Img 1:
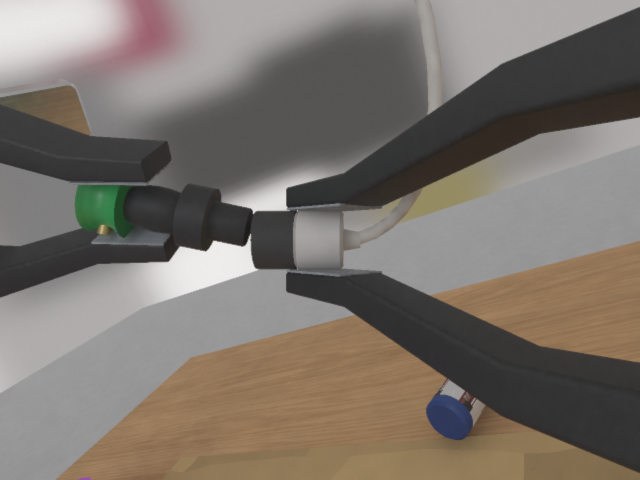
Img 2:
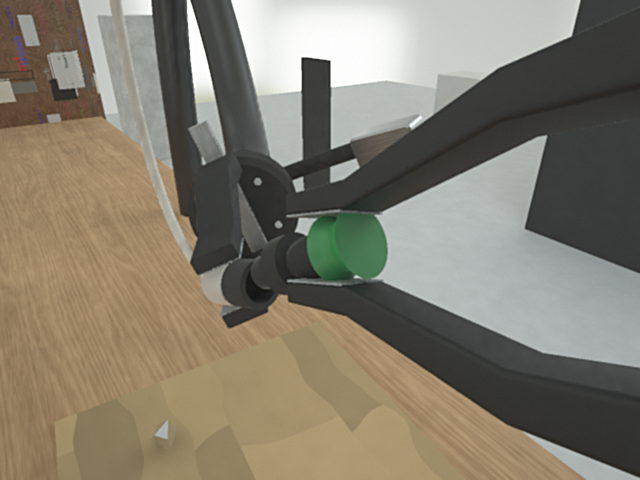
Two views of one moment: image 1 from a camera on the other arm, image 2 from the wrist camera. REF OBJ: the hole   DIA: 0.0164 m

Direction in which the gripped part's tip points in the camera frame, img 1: [0.98, 0.20, 0.00]
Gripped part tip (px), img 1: (248, 227)
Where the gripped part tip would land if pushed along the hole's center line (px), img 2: (260, 272)
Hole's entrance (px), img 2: (261, 284)
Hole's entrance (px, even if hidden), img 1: (257, 240)
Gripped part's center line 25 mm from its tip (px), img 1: (180, 213)
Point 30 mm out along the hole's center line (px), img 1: (177, 240)
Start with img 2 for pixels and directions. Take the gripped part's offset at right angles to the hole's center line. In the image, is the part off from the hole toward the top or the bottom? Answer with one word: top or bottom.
top
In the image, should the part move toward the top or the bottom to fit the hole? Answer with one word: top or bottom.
bottom
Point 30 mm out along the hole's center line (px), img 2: (310, 288)
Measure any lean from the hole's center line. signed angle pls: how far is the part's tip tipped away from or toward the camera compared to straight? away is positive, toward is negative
+4°
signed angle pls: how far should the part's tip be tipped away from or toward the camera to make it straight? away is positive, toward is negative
-4°
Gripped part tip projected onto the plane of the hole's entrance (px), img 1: (255, 227)
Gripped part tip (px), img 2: (264, 272)
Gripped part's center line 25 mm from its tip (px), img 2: (302, 260)
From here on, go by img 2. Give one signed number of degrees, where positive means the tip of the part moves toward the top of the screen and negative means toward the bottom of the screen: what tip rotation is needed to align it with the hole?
12
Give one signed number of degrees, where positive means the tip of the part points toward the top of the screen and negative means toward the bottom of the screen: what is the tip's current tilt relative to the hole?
-12
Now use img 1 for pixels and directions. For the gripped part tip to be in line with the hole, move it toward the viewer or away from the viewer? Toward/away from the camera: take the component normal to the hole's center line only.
Away
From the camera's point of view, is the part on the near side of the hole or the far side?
The near side.
